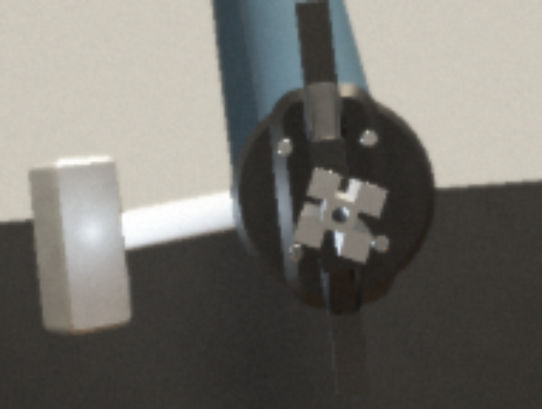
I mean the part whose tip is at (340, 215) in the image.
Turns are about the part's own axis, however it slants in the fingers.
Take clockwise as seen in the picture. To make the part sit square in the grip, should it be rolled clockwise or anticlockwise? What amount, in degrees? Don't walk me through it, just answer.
Anticlockwise, 23.4°
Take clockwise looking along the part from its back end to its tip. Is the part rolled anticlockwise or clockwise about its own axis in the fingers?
Anticlockwise
